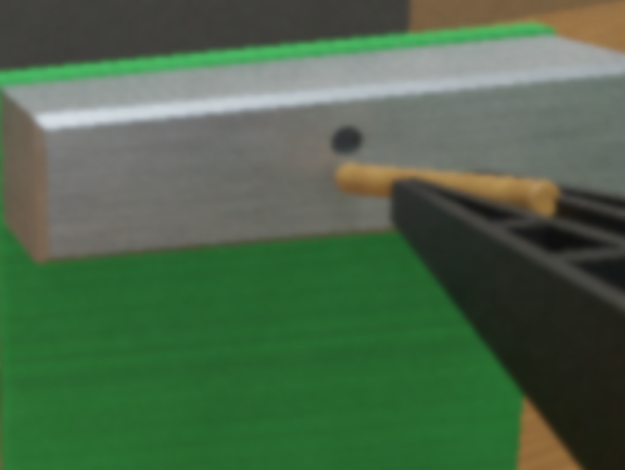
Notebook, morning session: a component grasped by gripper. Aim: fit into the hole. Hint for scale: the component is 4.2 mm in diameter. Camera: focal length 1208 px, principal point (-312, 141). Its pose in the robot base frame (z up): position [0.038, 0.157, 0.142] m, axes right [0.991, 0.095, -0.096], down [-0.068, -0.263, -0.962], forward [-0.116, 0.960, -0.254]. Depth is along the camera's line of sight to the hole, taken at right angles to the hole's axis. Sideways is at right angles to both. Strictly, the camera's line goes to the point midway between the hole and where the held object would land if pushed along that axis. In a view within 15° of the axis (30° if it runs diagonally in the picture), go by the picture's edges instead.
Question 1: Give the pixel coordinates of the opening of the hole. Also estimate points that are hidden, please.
(346, 141)

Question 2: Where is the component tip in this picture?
(347, 178)

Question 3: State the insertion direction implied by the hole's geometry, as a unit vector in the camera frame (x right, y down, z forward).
[0.00, -0.26, 0.97]

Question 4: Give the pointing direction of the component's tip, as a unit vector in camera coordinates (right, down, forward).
[-0.15, -0.04, 0.99]

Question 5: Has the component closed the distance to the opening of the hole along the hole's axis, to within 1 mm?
Yes

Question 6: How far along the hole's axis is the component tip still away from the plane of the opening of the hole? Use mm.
0.6 mm

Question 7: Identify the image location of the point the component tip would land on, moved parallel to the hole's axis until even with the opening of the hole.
(345, 177)

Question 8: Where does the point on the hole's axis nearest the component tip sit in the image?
(349, 142)

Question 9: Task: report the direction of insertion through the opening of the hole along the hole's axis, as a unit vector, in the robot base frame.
[-0.10, 1.00, 0.00]

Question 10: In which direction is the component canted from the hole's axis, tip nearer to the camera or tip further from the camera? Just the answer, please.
Nearer

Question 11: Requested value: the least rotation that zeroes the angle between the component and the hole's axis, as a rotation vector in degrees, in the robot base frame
[11, 1, -10]

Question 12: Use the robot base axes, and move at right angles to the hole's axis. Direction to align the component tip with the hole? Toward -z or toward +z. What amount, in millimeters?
+z, 5.4 mm

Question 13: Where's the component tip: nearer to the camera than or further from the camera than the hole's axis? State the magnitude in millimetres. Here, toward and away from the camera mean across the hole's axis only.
Further, 2.8 mm

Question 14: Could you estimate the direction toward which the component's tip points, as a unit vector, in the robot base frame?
[-0.26, 0.94, -0.20]
